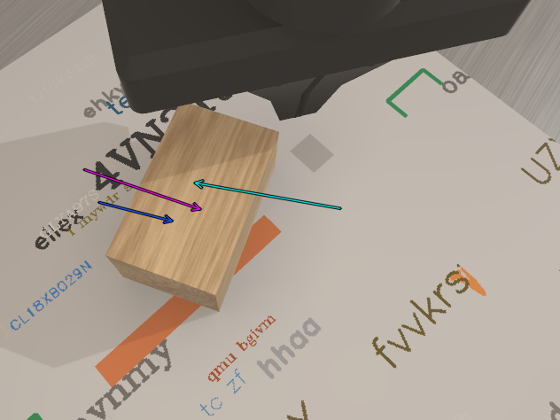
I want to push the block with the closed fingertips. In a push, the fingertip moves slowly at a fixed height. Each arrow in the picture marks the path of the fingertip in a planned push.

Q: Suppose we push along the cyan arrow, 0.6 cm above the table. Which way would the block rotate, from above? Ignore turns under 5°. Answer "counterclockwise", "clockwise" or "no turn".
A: counterclockwise
